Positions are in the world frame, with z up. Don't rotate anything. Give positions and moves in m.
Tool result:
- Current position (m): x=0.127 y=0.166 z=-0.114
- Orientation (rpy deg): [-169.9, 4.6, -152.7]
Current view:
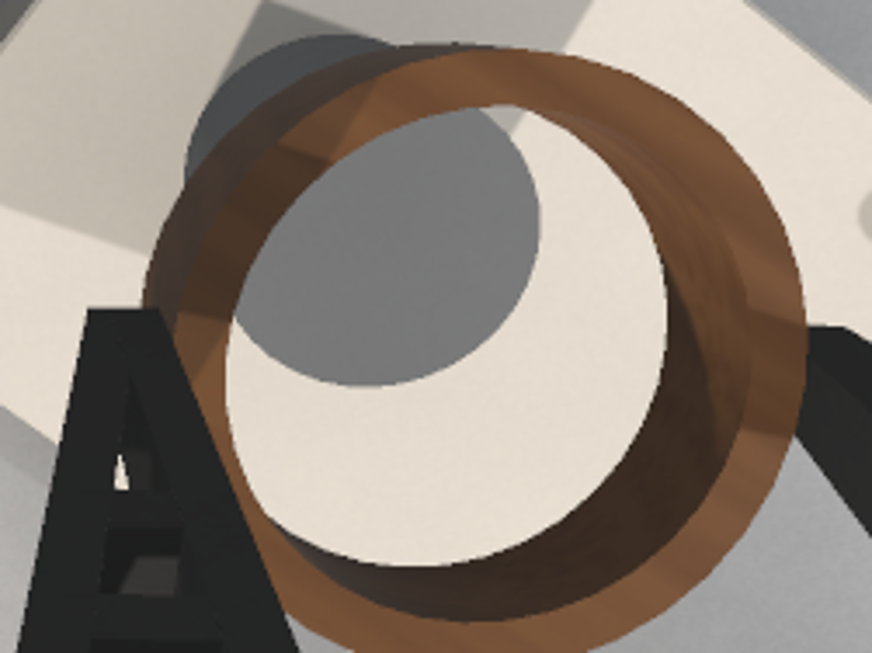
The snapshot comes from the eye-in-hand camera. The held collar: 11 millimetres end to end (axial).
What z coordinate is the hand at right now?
-0.114
